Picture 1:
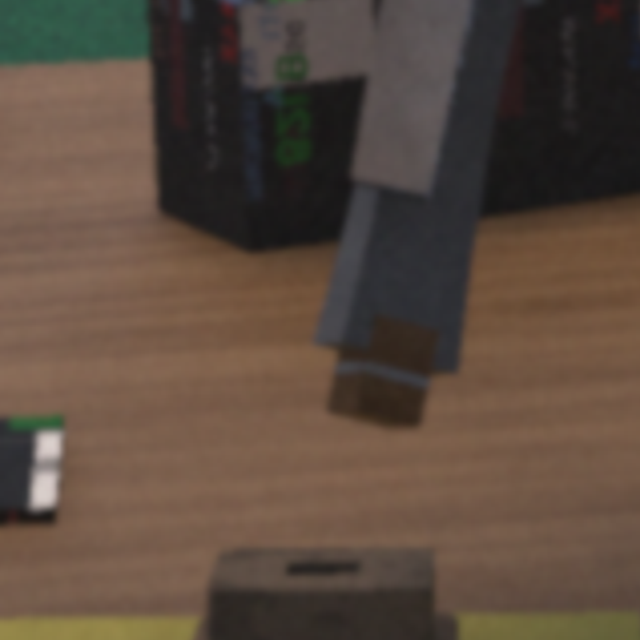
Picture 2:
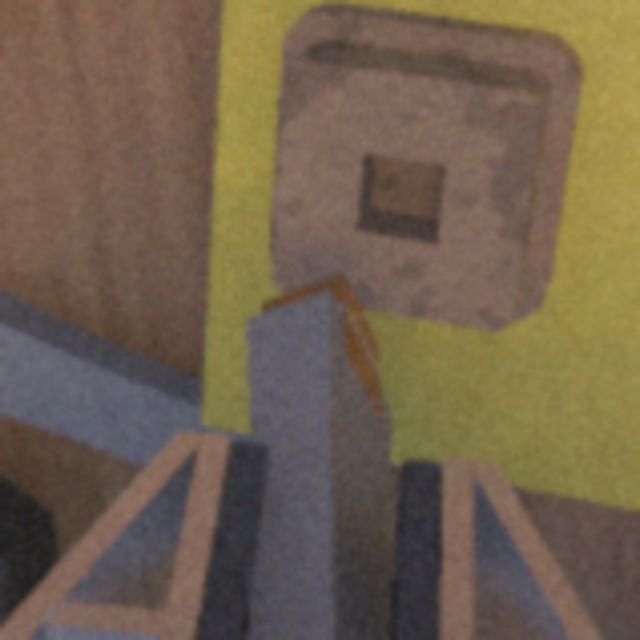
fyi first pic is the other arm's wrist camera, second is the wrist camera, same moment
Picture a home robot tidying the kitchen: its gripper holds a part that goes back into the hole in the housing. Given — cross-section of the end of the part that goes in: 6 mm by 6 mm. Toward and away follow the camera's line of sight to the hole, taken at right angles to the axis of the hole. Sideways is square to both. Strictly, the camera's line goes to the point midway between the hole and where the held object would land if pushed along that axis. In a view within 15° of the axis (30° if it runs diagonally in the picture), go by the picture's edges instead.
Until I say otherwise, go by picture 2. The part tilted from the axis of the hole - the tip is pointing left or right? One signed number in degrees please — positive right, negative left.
-18.6
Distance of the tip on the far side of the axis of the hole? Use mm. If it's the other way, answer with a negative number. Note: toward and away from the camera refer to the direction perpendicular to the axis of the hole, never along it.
5.1
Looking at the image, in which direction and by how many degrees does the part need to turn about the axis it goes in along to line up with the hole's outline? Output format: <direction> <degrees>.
clockwise 25.9
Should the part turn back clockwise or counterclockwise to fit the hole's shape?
clockwise
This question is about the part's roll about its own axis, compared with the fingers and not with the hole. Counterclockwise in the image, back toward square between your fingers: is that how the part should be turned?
No
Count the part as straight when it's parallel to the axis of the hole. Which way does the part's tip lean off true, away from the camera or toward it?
Toward
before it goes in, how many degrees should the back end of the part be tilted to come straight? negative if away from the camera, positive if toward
+5.6°
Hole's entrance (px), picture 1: (323,567)
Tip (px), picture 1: (373,420)
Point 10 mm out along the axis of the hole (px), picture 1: (320,449)
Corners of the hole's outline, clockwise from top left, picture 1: (288,561), (361,560), (359,574), (284,575)
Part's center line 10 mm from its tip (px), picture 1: (396,301)
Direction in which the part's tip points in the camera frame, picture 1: [-0.20, 0.98, 0.02]
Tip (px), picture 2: (320,318)
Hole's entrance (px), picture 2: (400,198)
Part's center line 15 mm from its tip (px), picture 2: (321,471)
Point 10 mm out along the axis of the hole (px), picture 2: (372,248)
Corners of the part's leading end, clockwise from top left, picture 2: (261,299), (344,271), (377,336), (297,363)
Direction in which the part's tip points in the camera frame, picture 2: [-0.01, -0.62, 0.79]
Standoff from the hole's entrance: 12.7 mm
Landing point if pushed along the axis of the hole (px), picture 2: (360,249)
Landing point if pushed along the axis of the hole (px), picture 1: (375,573)
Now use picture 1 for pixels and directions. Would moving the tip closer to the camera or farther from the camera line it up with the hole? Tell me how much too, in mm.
2.8 mm farther
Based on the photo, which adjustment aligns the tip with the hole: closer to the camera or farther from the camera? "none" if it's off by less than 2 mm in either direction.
Farther
